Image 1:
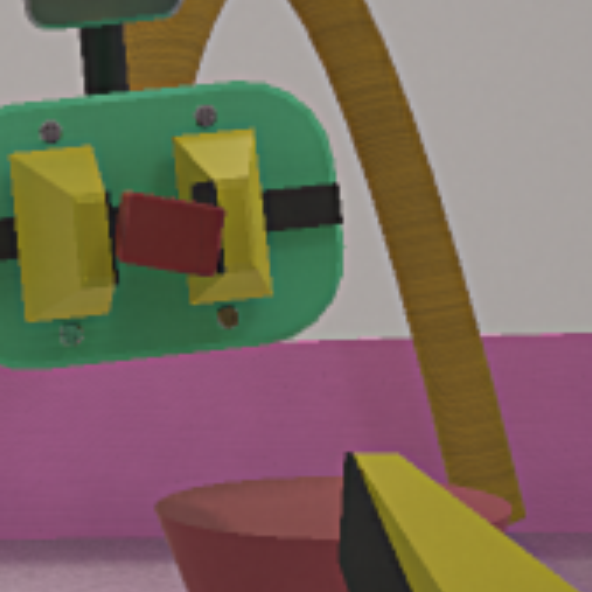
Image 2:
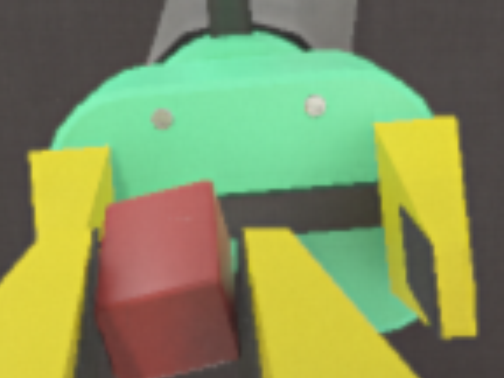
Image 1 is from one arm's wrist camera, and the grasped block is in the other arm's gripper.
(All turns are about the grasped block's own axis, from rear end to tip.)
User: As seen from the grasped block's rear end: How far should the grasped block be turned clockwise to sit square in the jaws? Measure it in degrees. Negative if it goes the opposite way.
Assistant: 15.6
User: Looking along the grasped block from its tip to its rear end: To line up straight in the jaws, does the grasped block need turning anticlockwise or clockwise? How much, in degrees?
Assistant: 15.6° anticlockwise
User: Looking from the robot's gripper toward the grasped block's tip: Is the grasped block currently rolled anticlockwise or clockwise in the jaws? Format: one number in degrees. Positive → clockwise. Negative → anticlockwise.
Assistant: -15.6
